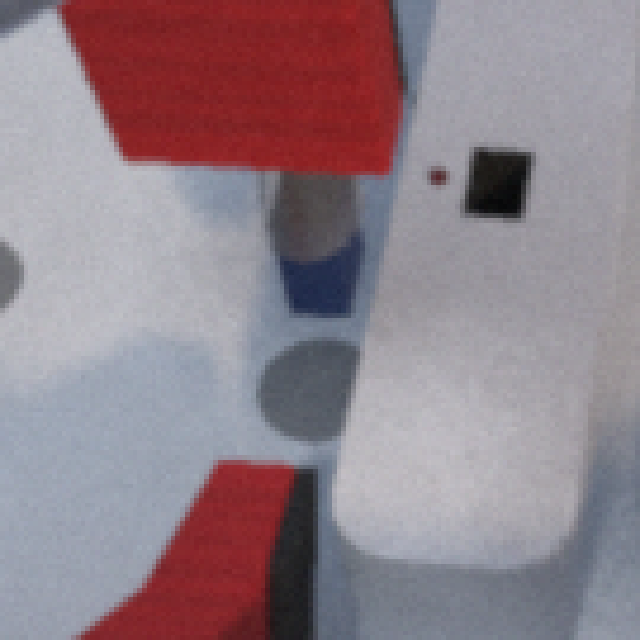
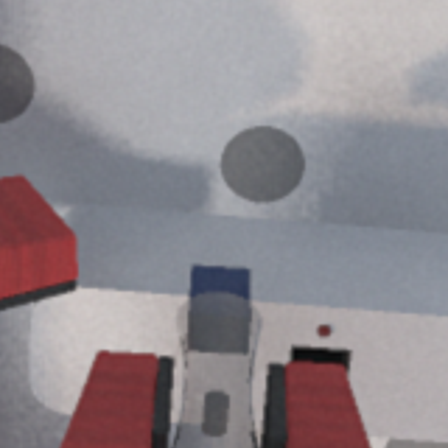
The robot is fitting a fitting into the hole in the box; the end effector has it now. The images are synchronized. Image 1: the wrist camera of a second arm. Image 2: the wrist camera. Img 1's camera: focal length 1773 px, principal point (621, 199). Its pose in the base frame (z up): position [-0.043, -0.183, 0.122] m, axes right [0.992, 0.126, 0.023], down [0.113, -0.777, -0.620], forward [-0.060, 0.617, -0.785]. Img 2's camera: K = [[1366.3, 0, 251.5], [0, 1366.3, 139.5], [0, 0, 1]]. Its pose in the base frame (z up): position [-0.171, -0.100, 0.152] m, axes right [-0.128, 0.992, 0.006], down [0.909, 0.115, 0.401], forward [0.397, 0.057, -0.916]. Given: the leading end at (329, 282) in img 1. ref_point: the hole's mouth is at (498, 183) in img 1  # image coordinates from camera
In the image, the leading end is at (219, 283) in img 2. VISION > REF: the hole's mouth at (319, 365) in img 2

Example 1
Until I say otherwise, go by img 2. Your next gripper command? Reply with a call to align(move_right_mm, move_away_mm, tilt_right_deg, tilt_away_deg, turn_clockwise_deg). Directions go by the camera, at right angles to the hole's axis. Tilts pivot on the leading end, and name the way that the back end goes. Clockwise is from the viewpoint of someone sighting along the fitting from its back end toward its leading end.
align(13.4, 15.3, 0, 2, 1)
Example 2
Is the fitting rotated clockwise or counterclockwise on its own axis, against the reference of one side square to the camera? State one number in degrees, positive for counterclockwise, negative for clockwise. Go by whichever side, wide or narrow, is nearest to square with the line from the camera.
-3
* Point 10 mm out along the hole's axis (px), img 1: (494, 116)
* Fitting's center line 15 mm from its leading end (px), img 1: (305, 179)
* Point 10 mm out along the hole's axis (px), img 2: (323, 406)
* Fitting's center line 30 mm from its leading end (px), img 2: (216, 406)
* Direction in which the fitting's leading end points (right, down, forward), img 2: [-0.01, -0.38, 0.93]
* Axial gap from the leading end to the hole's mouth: 2.5 mm
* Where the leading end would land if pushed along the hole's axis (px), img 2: (219, 274)
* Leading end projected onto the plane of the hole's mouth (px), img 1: (331, 298)
